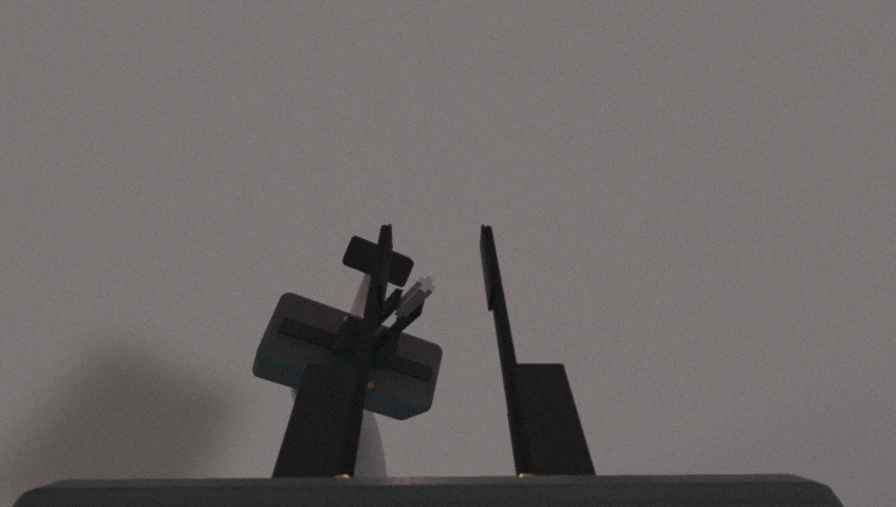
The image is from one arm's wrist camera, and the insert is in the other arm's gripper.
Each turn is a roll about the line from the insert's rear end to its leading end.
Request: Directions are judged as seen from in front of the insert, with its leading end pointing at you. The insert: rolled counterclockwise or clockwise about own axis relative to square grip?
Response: clockwise
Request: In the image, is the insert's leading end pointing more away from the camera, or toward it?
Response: toward
